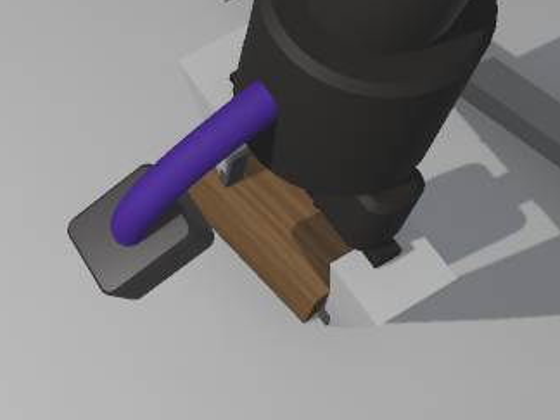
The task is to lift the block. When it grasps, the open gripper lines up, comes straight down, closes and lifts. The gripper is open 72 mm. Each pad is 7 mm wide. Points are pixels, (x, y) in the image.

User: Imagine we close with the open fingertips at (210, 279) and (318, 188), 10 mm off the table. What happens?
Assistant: It's held firmly, and lifts cleanly.
